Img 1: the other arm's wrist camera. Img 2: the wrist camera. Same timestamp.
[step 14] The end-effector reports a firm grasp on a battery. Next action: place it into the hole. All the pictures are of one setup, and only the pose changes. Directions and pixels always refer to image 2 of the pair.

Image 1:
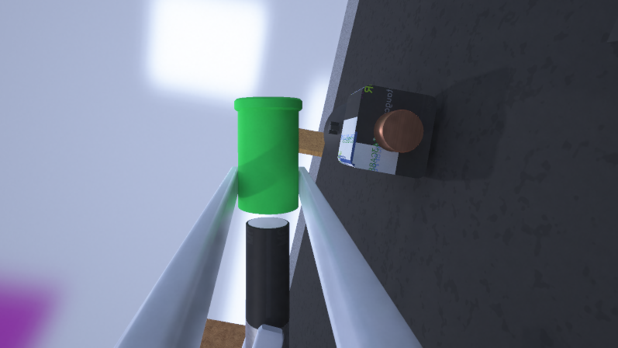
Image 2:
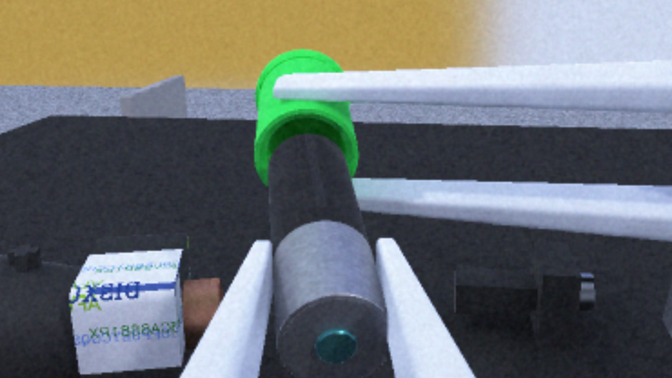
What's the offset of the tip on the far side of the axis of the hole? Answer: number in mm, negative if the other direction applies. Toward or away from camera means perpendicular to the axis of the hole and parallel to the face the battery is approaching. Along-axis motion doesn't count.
0
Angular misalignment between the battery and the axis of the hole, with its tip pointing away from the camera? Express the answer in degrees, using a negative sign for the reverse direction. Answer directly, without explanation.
0.1
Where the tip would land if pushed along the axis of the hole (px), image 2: (306, 156)
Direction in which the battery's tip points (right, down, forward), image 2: [-0.12, -0.45, 0.88]

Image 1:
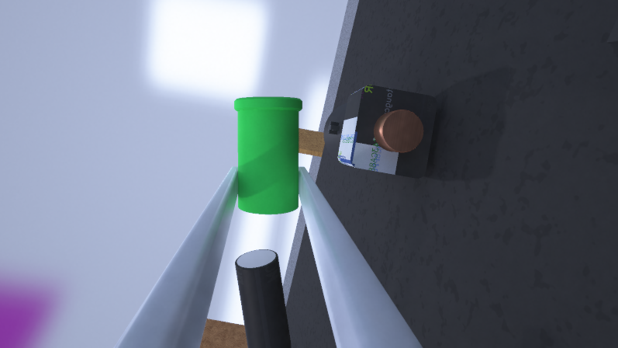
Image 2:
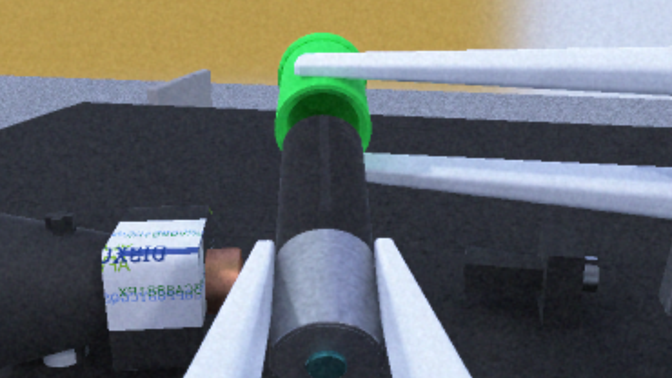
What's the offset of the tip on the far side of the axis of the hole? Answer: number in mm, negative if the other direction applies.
-6
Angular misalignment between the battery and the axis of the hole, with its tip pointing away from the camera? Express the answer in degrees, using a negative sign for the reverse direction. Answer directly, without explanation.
-8.4
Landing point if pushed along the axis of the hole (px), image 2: (322, 112)
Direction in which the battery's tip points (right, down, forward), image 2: [-0.04, -0.58, 0.81]

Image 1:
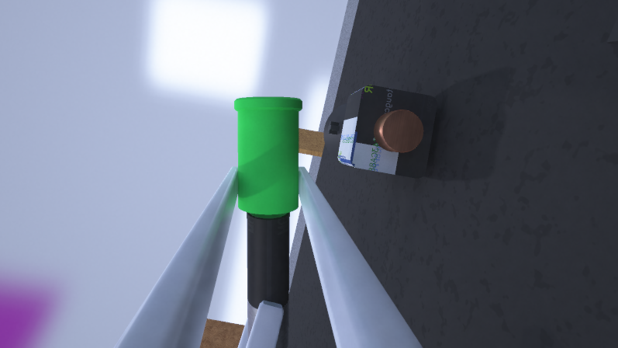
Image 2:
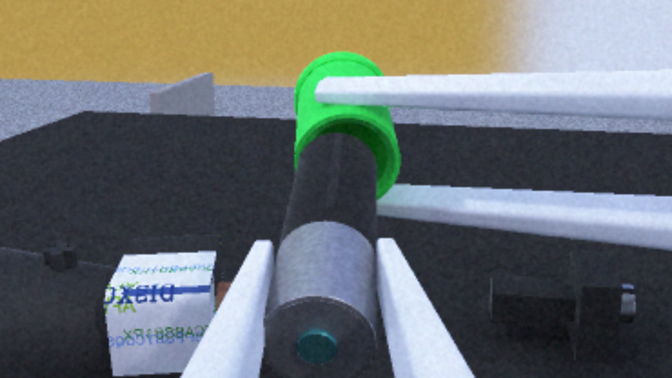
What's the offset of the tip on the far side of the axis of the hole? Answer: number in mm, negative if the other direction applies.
0
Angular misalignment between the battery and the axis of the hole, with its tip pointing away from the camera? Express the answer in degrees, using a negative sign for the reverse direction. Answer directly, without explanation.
0.3
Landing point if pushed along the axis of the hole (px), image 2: (337, 163)
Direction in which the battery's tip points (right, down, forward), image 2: [0.04, -0.46, 0.89]

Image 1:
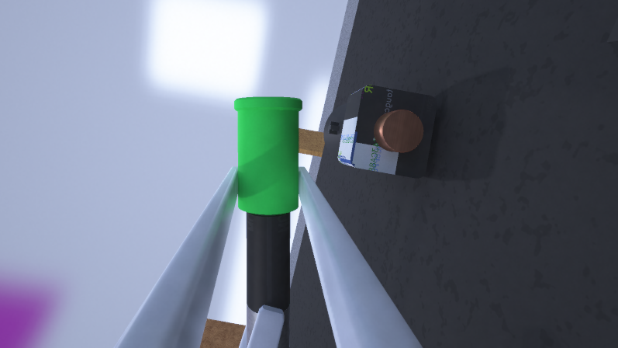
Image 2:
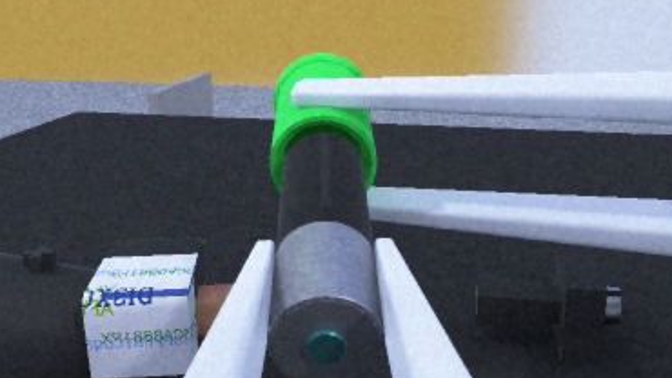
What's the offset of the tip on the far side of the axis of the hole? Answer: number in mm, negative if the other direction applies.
0
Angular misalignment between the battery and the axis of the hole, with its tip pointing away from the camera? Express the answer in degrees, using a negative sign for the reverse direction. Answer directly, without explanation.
0.0
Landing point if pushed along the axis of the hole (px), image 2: (323, 165)
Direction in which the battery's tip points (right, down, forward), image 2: [-0.04, -0.46, 0.89]
